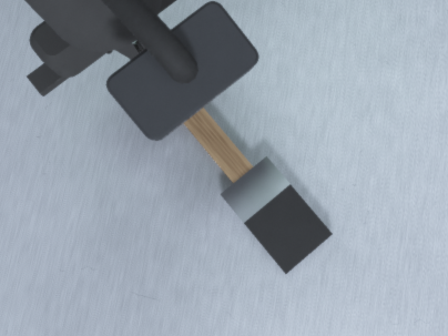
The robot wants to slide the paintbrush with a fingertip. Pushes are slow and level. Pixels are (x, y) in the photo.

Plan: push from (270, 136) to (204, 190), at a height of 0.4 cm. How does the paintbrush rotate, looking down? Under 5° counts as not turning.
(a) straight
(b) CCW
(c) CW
b
